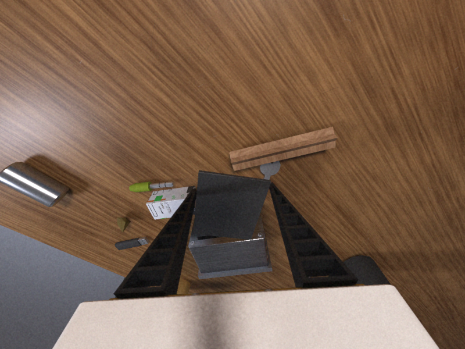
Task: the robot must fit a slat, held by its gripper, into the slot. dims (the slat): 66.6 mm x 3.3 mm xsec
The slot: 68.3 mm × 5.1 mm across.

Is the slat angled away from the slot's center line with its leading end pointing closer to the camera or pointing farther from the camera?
Farther

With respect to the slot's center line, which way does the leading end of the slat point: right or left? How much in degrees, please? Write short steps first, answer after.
Leading end at (222, 235)
50 mm back along its center line: (229, 203)
If it were straight, that would be at (212, 203)
The difference has a component of 16.1 px right
At about 1.0 px/mm, that's 16.1 / 1.0 = 16.1 mm
Its tail end leans asin(16.1 / 50) = 19° that way, so its leading end points left
Answer: 19° left

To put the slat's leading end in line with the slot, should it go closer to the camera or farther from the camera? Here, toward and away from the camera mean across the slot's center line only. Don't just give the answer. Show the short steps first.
Leading end at (222, 235), slot at (223, 235)
Gap along the axis ≈ 11.5 mm
Pushed straight in, it lands at (224, 242)
Its miss has a component of 7.0 px closer to the camera
Scale that way ≈ 0.66 px/mm
Offset = 7.0 / 0.66 = 10.6 mm
Answer: Farther
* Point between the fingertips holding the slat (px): (232, 187)
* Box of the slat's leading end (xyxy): [193, 231, 250, 239]
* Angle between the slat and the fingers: 89°
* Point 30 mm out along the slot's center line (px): (218, 217)
